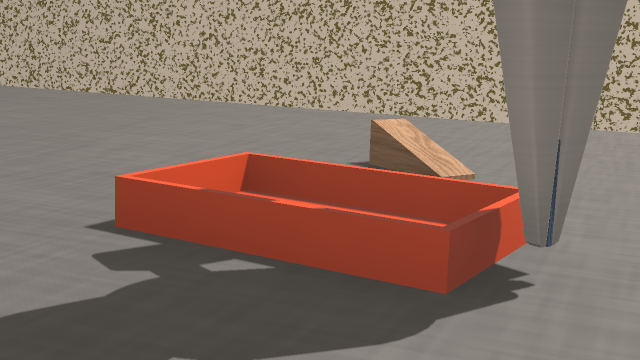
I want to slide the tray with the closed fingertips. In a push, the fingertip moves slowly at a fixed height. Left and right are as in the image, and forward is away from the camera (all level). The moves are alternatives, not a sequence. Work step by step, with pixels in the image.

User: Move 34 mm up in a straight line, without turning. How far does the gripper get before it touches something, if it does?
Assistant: Path of the gripper's tip: [541, 244] to [550, 142]
Height above the table: 13 mm to 47 mm
Nothing is in the way.
Answer: All the way

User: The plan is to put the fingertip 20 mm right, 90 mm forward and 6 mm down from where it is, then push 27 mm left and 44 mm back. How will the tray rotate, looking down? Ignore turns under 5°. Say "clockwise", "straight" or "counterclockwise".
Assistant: Center of mass: [325, 218]
Path: [534, 206] to [492, 228]
Looking along the push, its line passes 62 mm left of the center of mass.
Pushing on the left turns it clockwise.
Answer: clockwise

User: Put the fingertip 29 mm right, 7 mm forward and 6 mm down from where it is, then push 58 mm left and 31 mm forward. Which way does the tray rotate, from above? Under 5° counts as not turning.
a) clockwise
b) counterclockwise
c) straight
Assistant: Center of mass: [325, 218]
Path: [619, 259] to [435, 231]
The line of the push goes through the center of mass.
That leaves almost no lever to turn it.
Answer: c

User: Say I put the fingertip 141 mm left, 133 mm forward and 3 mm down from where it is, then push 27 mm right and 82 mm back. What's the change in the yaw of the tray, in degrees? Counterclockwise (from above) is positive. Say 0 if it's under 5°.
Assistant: Center of mass: [325, 218]
Path: [178, 171] to [214, 209]
Looking along the push, its line passes 44 mm right of the center of mass.
Pushing on the right turns it counterclockwise.
Answer: 22

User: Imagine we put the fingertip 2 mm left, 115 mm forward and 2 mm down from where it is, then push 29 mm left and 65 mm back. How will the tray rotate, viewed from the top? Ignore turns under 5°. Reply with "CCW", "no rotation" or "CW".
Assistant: Center of mass: [325, 218]
Path: [473, 186] to [429, 215]
Looking along the push, its line passes 41 mm left of the center of mass.
Pushing on the left turns it clockwise.
Answer: CW

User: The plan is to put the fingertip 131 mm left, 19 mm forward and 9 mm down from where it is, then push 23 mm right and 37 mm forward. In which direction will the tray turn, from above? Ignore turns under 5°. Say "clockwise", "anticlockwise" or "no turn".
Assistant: Center of mass: [325, 218]
Path: [154, 243] to [230, 221]
Looking along the push, its line passes 30 mm left of the center of mass.
Pushing on the left turns it clockwise.
Answer: clockwise
